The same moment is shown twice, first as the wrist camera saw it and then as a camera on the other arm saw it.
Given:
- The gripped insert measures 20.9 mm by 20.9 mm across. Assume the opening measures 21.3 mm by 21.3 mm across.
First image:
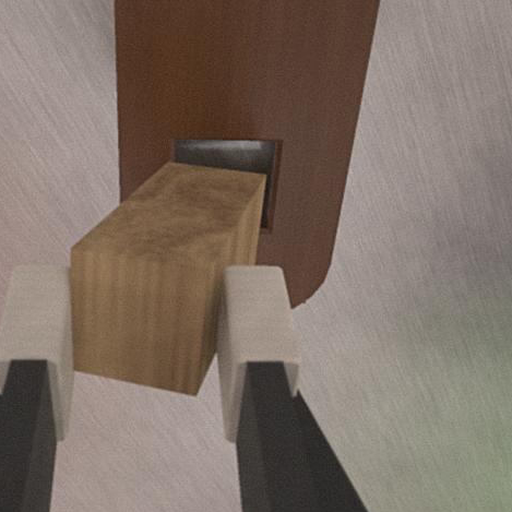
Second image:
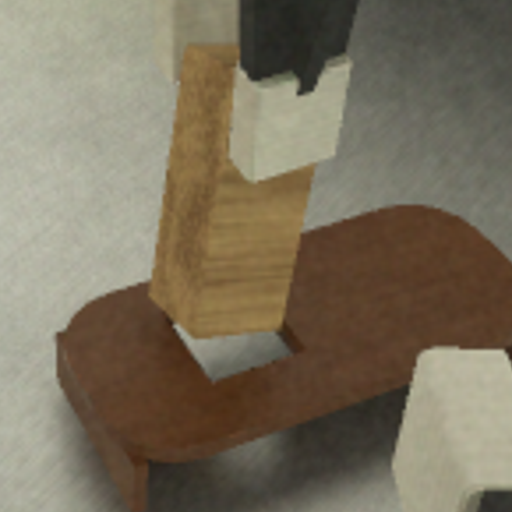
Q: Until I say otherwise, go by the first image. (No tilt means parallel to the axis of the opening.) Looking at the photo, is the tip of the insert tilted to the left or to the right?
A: To the right.
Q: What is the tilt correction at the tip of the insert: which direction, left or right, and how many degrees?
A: Left, 12°
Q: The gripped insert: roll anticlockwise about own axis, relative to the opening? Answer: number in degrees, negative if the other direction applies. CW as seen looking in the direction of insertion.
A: -1
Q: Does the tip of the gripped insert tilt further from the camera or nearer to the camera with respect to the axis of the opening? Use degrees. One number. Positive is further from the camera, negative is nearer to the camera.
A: 15
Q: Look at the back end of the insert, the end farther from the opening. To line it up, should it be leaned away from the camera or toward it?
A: Away
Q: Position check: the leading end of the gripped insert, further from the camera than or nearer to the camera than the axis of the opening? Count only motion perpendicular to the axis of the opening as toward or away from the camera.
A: Further
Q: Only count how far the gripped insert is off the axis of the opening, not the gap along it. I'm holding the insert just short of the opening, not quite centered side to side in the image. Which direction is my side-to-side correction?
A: Rightward.
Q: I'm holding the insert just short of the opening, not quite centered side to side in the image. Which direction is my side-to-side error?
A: Leftward.
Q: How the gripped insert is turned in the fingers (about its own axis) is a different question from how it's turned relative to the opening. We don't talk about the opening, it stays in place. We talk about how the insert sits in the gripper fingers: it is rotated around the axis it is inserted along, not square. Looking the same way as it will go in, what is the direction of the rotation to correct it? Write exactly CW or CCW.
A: CCW
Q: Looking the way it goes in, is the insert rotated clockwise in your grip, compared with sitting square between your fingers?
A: Yes
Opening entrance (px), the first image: (223, 188)
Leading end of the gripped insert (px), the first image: (211, 215)
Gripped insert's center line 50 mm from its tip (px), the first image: (142, 312)
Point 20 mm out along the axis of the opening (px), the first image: (225, 239)
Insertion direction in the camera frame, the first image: [0.07, -0.61, 0.79]
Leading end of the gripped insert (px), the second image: (213, 312)
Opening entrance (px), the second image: (233, 330)
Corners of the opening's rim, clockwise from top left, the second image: (167, 313), (251, 286), (300, 348), (212, 378)
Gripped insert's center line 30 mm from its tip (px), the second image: (237, 179)
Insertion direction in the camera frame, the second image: [0.00, 0.67, 0.75]
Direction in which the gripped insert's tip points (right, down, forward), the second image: [-0.11, 0.86, 0.50]
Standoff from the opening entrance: 5.0 mm
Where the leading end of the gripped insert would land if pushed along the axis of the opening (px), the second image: (211, 329)
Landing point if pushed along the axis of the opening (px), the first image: (211, 203)
